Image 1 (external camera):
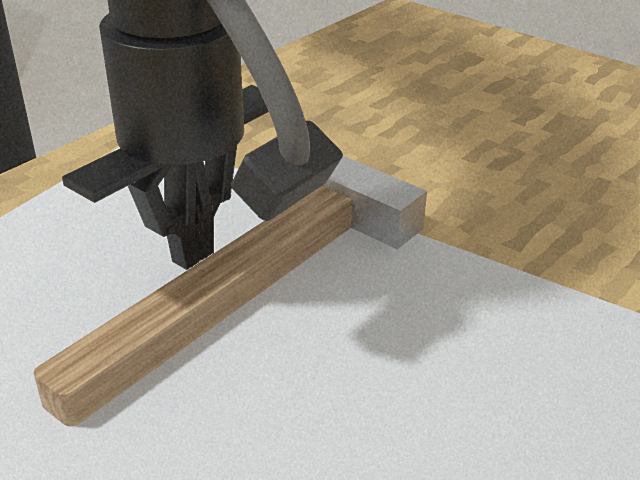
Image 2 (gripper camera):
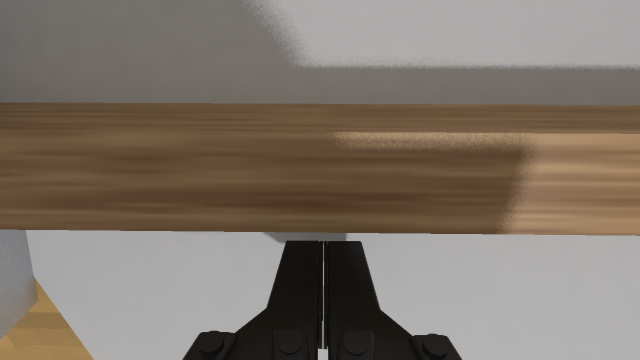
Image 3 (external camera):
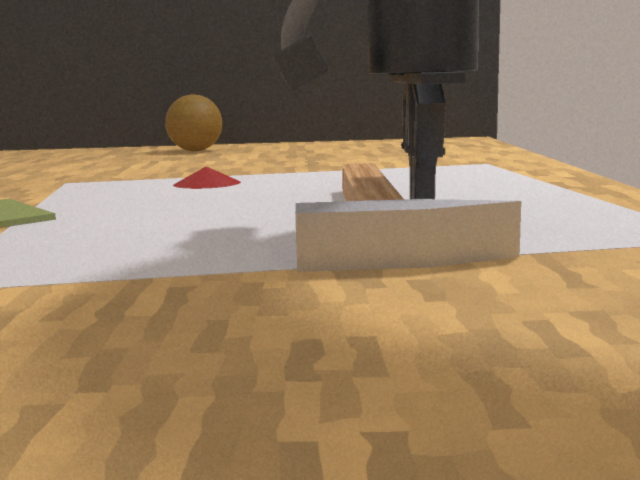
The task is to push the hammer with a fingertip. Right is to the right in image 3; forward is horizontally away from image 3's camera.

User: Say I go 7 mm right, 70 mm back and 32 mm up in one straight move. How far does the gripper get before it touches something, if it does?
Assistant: All the way
